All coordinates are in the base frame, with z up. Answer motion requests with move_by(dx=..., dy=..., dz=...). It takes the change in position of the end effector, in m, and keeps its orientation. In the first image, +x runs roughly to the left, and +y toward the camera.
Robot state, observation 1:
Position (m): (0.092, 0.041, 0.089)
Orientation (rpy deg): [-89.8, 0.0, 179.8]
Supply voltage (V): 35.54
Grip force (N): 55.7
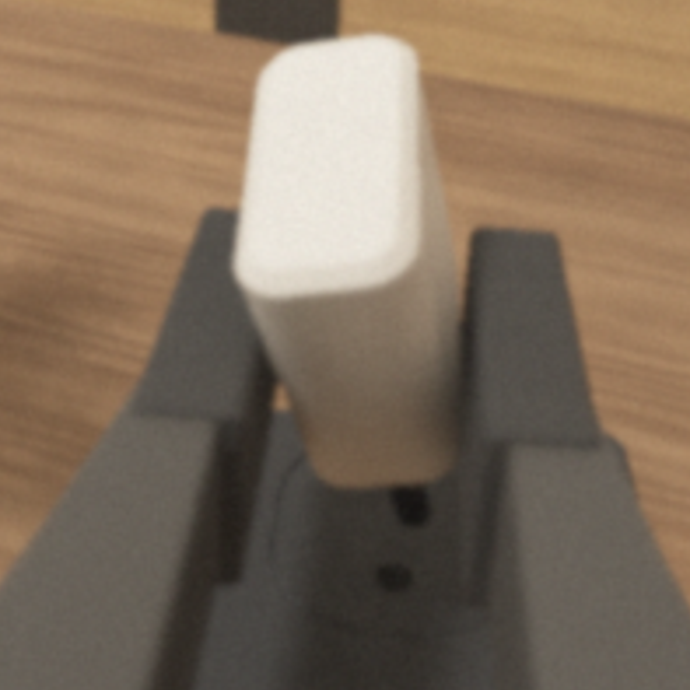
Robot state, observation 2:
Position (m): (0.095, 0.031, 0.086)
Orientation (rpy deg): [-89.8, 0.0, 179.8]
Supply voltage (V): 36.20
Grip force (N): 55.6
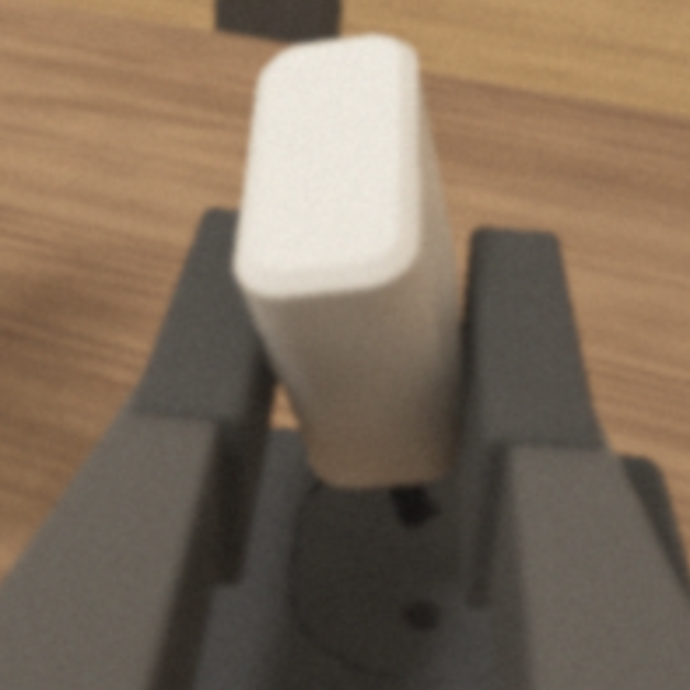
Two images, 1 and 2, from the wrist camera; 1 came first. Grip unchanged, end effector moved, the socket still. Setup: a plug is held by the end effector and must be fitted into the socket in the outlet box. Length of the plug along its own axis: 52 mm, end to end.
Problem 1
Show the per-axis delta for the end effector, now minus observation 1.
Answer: (0.003, -0.010, -0.003)
